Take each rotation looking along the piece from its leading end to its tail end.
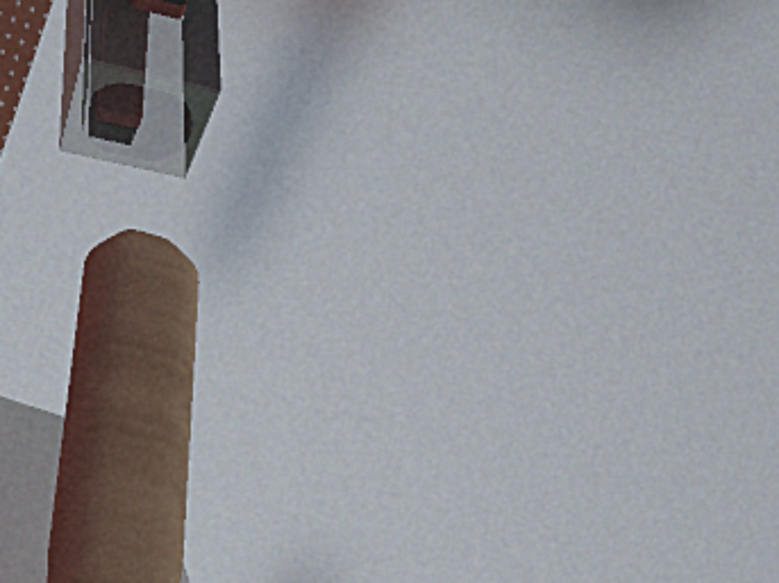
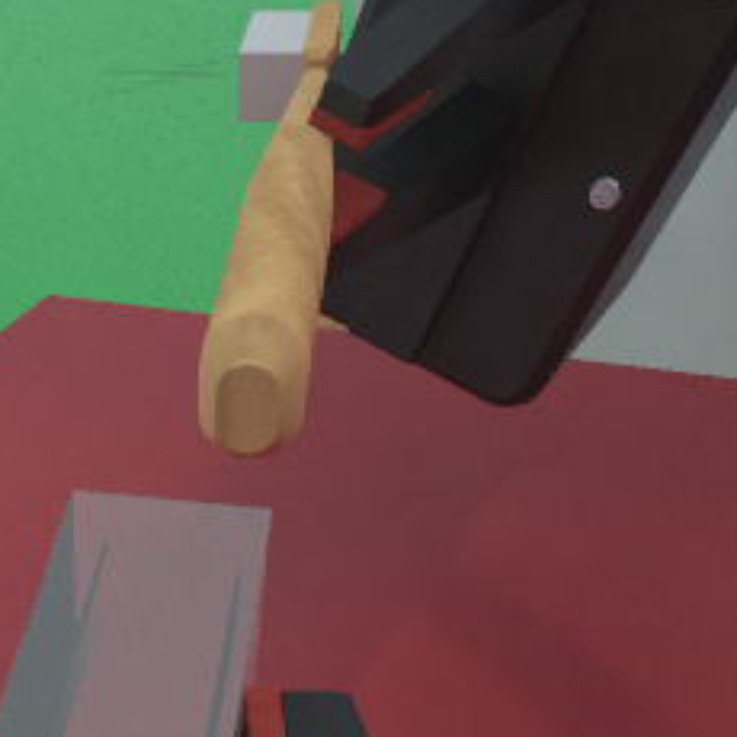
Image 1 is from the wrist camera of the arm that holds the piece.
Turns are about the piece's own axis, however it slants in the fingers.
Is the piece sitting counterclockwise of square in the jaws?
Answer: yes
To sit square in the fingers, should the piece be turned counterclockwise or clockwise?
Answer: clockwise
